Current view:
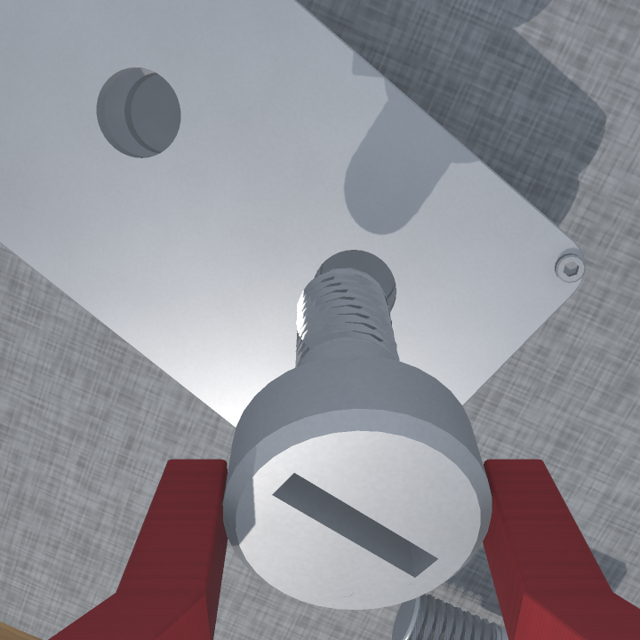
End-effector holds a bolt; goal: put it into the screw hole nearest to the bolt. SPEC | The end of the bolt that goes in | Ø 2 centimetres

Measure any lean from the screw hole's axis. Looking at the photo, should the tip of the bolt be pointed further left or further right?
It should be pointed further right.
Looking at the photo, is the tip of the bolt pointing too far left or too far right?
It's pointing too far left.
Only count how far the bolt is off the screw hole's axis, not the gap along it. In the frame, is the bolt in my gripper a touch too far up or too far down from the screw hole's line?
up
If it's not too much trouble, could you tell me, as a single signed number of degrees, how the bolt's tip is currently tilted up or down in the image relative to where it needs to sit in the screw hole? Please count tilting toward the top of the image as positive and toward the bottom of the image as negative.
+13.7°
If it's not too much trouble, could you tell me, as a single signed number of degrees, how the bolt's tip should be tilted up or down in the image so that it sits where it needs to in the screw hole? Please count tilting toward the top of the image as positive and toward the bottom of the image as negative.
-13.7°
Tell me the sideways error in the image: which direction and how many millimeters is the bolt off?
Left, 1 mm
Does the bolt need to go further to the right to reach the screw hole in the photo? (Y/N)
Y
